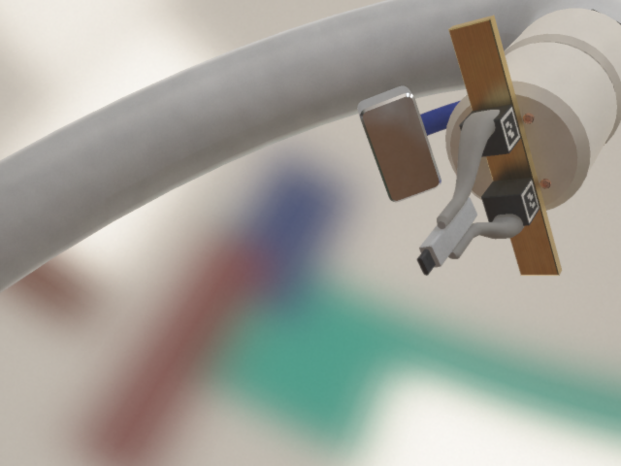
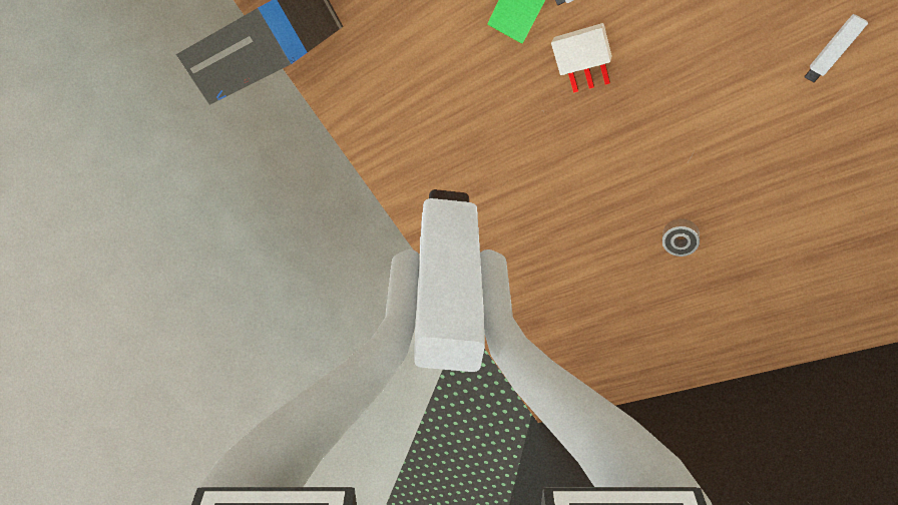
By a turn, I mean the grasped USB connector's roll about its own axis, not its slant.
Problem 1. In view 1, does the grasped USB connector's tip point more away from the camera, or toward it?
Toward
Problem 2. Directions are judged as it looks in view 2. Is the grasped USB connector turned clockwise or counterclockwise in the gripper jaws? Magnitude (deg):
Clockwise, 7 degrees
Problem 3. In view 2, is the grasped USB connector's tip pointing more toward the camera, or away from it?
Away
